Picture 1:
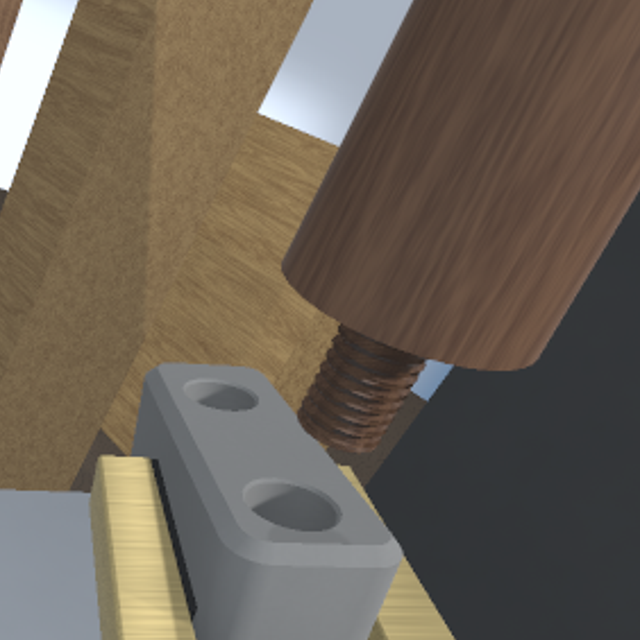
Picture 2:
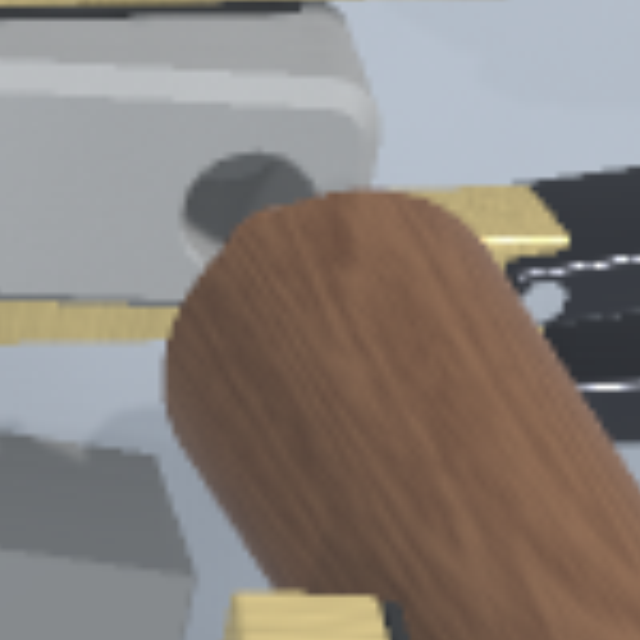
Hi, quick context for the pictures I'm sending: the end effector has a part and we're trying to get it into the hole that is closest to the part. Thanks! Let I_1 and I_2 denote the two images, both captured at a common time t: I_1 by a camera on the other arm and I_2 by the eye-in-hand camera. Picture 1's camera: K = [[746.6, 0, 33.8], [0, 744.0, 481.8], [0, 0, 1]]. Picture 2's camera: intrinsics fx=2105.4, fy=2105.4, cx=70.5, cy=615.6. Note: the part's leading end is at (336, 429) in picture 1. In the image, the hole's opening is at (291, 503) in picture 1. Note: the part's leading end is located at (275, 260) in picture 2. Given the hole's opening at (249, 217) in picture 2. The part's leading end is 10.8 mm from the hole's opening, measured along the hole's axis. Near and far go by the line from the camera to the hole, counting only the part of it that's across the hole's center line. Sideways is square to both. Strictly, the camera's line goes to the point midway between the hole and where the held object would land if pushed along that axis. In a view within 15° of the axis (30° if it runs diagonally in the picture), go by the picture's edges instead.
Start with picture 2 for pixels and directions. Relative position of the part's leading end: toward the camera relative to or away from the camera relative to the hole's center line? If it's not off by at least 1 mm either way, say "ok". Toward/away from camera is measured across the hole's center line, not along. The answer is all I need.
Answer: Toward
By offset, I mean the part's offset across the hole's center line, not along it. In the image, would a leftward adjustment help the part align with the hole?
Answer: Yes
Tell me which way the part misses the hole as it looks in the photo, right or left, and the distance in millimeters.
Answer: Right, 1.2 millimeters
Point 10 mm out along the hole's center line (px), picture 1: (314, 432)
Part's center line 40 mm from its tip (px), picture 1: (547, 45)
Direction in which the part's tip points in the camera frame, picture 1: [-0.19, 0.76, 0.62]
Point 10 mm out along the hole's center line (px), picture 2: (264, 279)
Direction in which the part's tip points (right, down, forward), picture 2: [-0.20, -0.57, 0.80]
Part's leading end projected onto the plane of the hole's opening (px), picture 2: (258, 193)
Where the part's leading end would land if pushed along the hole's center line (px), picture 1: (310, 505)
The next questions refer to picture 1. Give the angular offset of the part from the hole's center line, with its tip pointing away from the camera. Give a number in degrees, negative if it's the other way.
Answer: +4
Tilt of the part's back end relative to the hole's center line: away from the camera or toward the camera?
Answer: Toward
